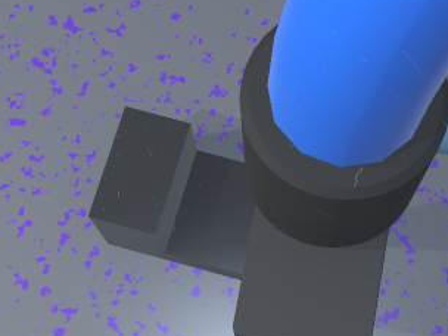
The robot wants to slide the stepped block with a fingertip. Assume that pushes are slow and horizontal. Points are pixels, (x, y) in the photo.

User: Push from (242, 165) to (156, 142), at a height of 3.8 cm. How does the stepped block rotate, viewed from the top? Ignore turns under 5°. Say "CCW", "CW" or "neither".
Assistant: CCW
